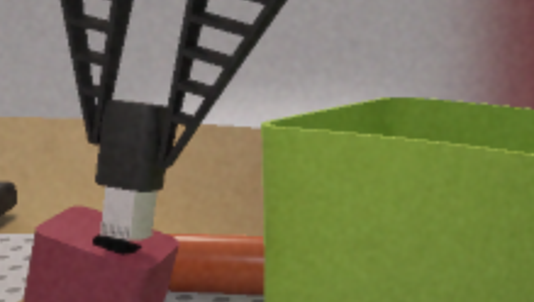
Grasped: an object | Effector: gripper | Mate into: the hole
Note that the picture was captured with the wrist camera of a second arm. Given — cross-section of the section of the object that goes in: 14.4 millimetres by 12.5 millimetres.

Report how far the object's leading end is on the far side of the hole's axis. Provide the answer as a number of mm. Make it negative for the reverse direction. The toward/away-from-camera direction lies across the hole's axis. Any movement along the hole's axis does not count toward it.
-0.4
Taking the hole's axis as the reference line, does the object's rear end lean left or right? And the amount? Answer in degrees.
6.4° left
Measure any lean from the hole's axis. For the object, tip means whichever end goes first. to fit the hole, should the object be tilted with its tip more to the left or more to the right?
left
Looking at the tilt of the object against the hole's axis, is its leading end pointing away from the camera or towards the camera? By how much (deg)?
10.7° towards
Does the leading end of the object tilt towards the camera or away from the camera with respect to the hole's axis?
towards
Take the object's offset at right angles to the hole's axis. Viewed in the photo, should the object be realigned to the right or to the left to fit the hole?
Left
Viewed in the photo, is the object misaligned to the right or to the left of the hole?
Right
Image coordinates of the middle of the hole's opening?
(115, 244)
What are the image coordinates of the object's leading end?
(123, 235)
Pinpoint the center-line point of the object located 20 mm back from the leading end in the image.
(130, 173)
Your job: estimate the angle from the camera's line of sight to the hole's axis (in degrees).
68.2
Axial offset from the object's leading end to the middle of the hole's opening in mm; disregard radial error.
3.7 mm
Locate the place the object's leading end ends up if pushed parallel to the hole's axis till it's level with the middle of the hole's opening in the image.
(120, 246)
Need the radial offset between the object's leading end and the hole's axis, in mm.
1.9
